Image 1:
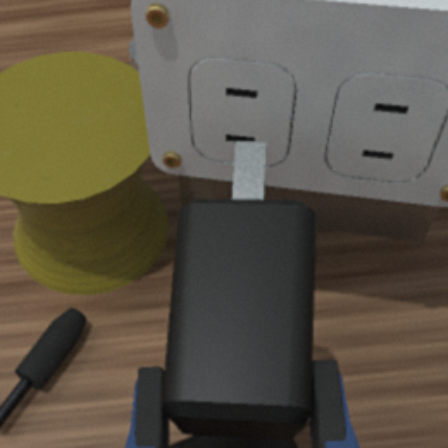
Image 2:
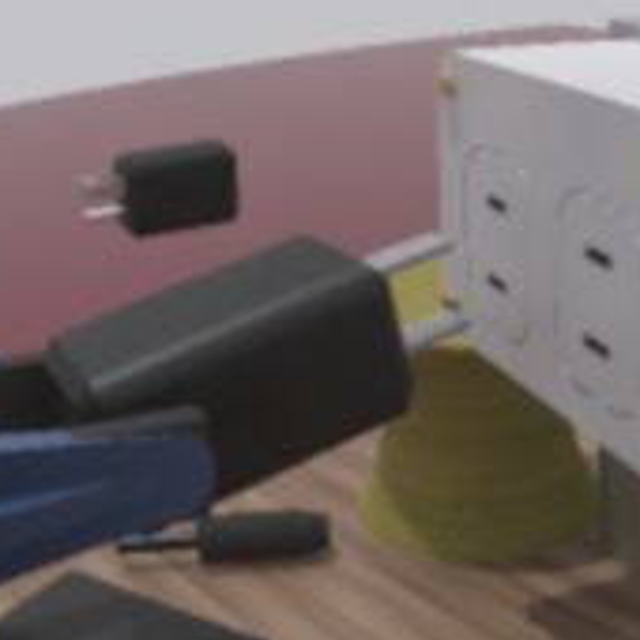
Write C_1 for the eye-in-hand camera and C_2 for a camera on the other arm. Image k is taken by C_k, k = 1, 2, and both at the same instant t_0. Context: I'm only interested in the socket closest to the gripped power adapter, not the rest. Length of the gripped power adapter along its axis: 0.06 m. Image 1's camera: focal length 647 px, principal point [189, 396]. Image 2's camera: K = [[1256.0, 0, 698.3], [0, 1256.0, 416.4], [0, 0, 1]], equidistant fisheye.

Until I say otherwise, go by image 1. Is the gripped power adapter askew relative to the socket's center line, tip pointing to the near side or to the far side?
near side
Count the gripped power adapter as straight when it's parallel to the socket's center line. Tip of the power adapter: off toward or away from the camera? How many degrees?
Toward, 9°
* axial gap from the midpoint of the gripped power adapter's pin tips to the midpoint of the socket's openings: 9.1 mm
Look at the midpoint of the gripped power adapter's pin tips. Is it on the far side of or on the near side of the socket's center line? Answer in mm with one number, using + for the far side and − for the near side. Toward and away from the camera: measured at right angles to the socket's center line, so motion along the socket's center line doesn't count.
+2.6
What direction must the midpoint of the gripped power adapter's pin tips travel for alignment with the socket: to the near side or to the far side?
near side
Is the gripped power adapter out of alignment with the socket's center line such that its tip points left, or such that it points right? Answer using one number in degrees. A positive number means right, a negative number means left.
-8
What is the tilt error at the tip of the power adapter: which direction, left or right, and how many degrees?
Left, 8°
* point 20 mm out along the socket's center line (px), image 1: [224, 186]
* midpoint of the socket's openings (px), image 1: [240, 117]
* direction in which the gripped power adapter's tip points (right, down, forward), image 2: [0.75, -0.40, 0.53]
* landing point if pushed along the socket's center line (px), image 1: [257, 130]
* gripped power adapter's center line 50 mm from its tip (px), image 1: [238, 379]
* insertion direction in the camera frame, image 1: [0.20, -0.90, 0.39]
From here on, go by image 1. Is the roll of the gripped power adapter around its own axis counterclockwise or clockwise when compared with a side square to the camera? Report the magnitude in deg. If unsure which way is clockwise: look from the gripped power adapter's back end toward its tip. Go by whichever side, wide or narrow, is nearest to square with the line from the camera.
counterclockwise, 2°
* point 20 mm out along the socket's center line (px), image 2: [375, 263]
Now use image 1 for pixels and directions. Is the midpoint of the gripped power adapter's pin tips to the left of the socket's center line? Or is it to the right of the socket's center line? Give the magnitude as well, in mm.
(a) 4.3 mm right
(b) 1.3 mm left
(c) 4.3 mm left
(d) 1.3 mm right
a
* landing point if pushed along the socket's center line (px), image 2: [507, 270]
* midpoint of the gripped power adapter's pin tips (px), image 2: [453, 279]
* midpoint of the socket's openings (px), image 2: [496, 244]
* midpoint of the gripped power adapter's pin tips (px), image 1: [251, 160]
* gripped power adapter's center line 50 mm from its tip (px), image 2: [147, 411]
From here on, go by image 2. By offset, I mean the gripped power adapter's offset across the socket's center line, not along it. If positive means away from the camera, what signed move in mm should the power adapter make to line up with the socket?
+2.7 mm
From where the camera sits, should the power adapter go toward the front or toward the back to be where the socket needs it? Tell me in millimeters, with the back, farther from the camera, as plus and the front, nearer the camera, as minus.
+2.7 mm
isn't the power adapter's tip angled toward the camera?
no
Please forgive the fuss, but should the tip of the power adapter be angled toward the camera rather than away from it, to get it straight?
Yes
